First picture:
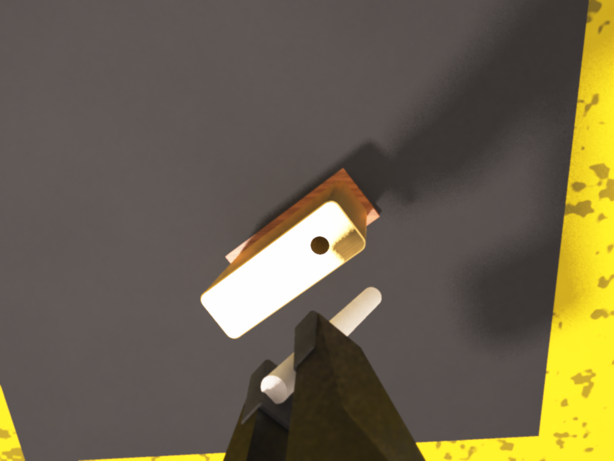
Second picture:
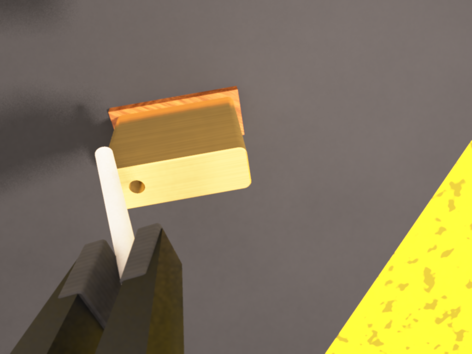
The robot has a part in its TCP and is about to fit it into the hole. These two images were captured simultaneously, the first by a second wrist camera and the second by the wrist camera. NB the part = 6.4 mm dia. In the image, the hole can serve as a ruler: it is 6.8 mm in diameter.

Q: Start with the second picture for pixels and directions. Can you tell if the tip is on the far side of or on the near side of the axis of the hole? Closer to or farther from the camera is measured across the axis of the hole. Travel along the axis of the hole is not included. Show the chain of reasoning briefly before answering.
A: The second picture: tip at [104, 153], hole at [137, 186]
The first picture: tip at [372, 296], hole at [319, 245]
Let g be the gap along the axis, d the offset away from the second picture's camera, and s the offset to the right in the second picture
s ≈ -15.3 mm
In the second picture it looks -10.5 mm out along the axis: 0.57 g + 0.82 d + 0.06 s = -10.5
In the first picture it looks 9.5 mm out along the axis: 0.26 g - 0.83 d + 0.5 s = 9.5
Solving: g = 8.9 mm, d = -17.9 mm
So: near side
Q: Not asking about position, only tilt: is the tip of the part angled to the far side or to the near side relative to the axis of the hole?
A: near side
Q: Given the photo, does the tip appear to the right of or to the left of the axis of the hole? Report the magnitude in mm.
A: 15.3 mm left
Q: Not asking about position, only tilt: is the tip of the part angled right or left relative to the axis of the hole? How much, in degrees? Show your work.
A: Tip at [104, 153]
30 mm back along its center line: [116, 209]
If it were straight, that would be at [88, 200]
The difference has a component of 28.6 px right
At about 3.24 px/mm, that's 28.6 / 3.24 = 8.8 mm
Its tail end leans asin(8.8 / 30) = 17° that way, so its tip points left
So: 17° left
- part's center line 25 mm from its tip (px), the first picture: [345, 321]
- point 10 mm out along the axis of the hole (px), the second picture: [134, 200]
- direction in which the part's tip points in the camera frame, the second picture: [-0.35, -0.64, 0.68]
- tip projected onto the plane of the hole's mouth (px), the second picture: [107, 142]
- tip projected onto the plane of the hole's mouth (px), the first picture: [372, 288]
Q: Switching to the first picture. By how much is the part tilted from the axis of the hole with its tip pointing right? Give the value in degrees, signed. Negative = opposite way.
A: +18
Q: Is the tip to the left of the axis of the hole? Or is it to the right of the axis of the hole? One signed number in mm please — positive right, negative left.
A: +20.2
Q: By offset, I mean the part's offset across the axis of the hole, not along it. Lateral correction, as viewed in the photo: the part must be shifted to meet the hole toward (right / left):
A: Left
